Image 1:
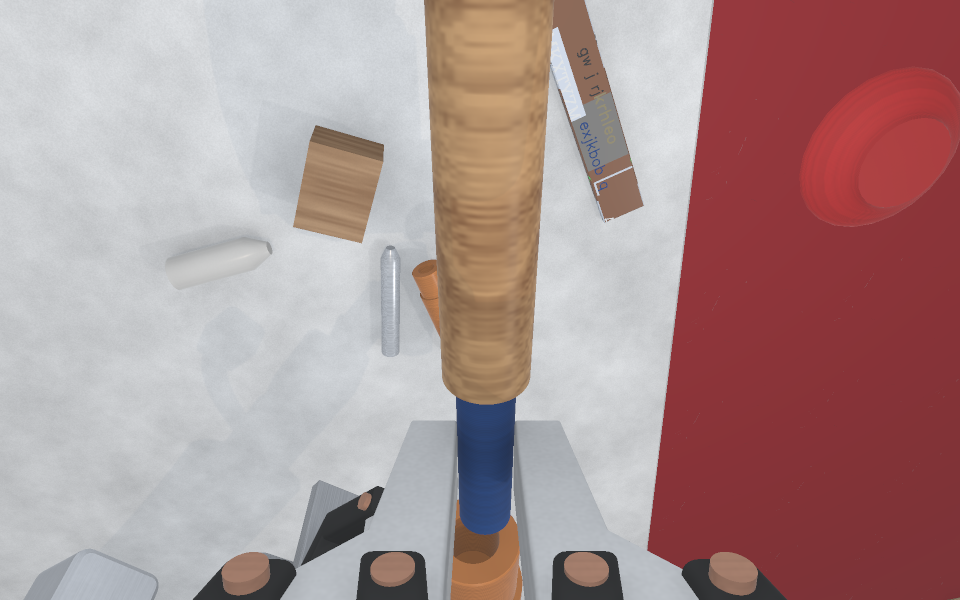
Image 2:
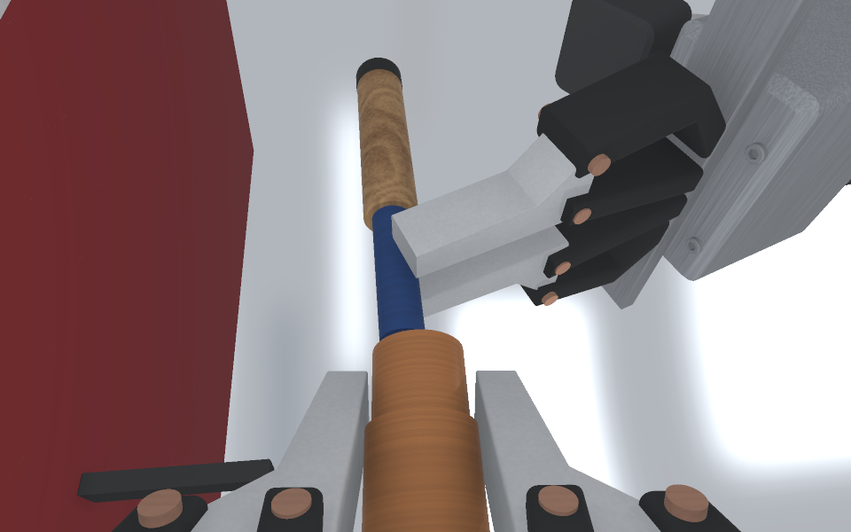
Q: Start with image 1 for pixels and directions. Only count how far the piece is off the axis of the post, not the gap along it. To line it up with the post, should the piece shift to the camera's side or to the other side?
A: the other side
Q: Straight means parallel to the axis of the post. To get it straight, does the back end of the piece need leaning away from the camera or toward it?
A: Toward the camera
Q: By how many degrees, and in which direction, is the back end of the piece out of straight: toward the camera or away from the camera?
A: 3°, away from the camera
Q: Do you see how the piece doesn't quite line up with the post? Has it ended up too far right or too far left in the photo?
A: It's ended up too far left.
